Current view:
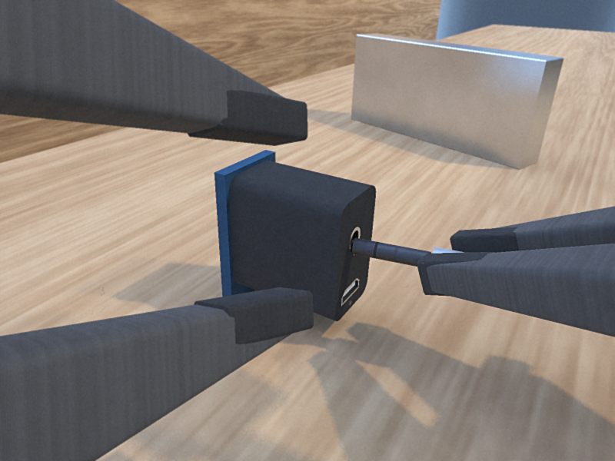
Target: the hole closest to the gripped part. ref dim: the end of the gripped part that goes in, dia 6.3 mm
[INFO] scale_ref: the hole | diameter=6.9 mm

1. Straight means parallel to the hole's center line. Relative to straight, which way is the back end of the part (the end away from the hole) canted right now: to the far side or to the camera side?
Far side
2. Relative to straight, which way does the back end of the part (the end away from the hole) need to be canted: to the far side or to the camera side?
Camera side
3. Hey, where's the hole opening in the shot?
[354, 238]
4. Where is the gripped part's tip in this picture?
[351, 245]
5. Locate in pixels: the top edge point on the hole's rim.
[357, 230]
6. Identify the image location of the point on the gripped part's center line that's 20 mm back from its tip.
[404, 255]
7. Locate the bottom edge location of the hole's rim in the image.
[352, 247]
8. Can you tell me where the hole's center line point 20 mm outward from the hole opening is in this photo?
[403, 253]
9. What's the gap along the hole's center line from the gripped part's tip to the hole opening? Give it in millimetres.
0.6 mm
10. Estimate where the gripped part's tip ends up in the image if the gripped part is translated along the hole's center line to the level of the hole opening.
[350, 245]
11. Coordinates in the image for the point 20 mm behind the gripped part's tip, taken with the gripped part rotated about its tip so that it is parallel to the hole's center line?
[401, 260]
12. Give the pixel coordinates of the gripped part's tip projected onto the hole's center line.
[356, 239]
